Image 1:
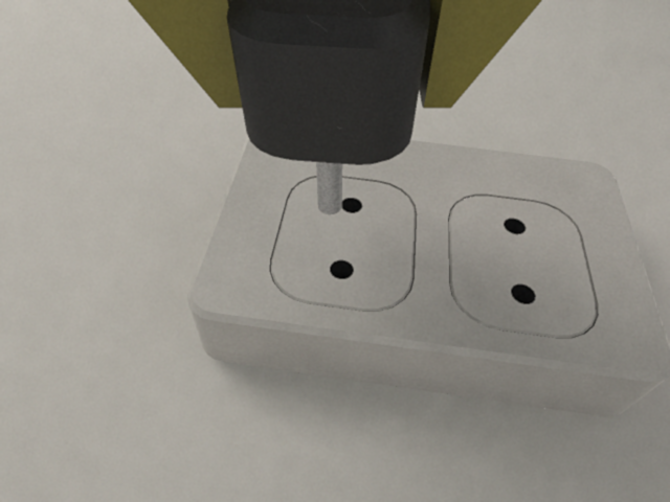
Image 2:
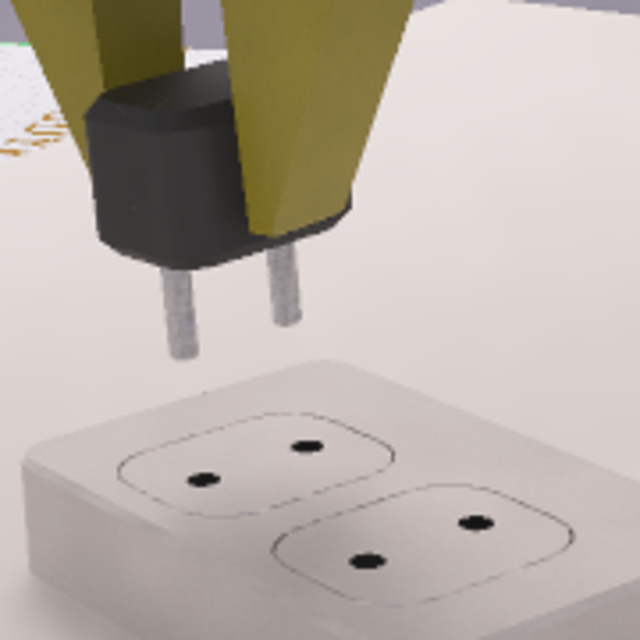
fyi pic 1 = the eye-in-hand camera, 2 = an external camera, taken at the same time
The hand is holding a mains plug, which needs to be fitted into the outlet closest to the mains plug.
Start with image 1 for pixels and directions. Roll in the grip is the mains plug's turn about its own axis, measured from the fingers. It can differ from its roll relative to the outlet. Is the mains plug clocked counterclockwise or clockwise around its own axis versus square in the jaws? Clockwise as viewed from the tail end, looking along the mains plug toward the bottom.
Clockwise

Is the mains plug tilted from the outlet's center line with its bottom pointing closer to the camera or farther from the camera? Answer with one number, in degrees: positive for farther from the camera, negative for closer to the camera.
1.3

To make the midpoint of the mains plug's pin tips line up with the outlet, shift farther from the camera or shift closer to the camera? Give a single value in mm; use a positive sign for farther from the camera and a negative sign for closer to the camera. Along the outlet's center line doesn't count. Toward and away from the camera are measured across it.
-0.4

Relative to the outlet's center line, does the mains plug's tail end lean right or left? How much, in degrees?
2.7 degrees left

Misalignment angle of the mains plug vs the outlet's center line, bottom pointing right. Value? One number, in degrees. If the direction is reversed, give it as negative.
2.7

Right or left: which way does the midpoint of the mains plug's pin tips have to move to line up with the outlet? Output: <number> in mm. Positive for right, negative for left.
3.5

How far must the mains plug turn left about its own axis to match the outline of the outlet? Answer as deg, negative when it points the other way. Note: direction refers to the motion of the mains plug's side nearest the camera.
1.6
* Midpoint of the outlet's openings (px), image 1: (346, 235)
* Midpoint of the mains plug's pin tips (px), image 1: (335, 171)
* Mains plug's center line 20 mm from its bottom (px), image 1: (335, 81)
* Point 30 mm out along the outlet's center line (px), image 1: (358, 124)
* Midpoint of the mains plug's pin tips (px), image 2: (236, 339)
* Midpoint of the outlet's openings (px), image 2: (255, 463)
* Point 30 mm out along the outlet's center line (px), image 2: (247, 269)
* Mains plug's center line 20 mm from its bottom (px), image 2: (223, 207)
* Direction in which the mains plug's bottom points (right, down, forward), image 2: [0.11, 0.94, 0.33]
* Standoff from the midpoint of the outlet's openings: 18.3 mm
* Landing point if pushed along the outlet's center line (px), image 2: (242, 456)
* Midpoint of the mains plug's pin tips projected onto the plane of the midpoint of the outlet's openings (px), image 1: (331, 233)

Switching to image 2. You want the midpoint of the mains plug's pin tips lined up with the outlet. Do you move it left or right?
Right
